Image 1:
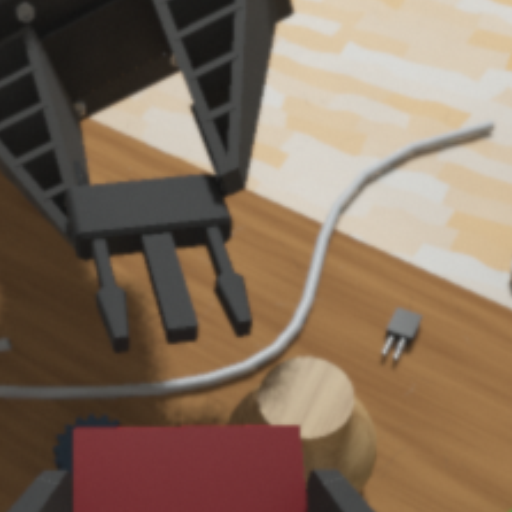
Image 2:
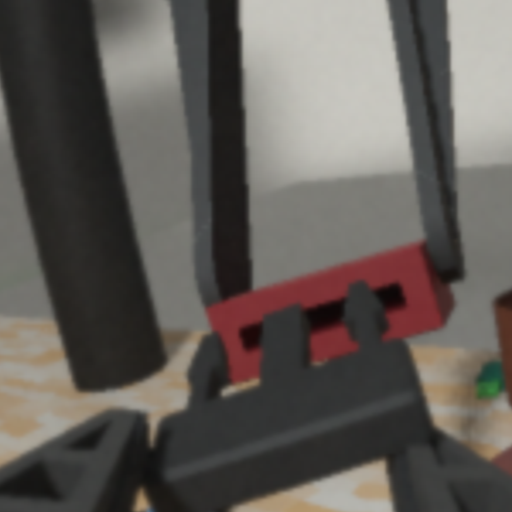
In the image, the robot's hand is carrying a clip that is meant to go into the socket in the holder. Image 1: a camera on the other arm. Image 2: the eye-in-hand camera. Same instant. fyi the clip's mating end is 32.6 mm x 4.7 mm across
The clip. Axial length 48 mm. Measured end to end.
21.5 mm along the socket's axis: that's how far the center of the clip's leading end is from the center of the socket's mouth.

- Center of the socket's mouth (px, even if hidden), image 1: (185, 439)
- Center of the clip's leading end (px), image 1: (183, 336)
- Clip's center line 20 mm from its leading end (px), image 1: (164, 271)
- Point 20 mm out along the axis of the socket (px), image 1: (181, 349)
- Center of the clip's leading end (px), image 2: (286, 319)
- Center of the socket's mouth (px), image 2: (320, 318)
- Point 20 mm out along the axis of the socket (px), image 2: (296, 334)
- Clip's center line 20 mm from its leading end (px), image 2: (286, 369)
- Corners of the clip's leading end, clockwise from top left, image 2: (200, 335), (365, 278), (374, 303), (211, 359)
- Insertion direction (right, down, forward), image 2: [0.26, -0.13, 0.96]
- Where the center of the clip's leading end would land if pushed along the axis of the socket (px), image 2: (314, 303)
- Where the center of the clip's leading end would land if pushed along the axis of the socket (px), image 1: (188, 434)

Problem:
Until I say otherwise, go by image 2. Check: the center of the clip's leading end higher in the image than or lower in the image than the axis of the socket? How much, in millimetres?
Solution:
2.7 mm higher

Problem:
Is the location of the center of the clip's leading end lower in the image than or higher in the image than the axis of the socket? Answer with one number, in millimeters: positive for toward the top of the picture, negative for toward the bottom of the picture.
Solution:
2.7

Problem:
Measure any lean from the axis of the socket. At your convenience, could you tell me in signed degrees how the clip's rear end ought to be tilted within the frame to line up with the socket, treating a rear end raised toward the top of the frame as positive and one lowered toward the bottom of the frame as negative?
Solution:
+13°

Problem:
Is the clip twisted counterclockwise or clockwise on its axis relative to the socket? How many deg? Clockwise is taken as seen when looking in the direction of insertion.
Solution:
1° counterclockwise

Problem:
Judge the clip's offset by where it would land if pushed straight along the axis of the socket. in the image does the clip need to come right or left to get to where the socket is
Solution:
right

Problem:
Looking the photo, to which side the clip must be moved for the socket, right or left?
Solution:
Right

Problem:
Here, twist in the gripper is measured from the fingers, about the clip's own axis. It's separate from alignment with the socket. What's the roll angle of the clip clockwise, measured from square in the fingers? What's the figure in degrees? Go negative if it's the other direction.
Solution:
-23
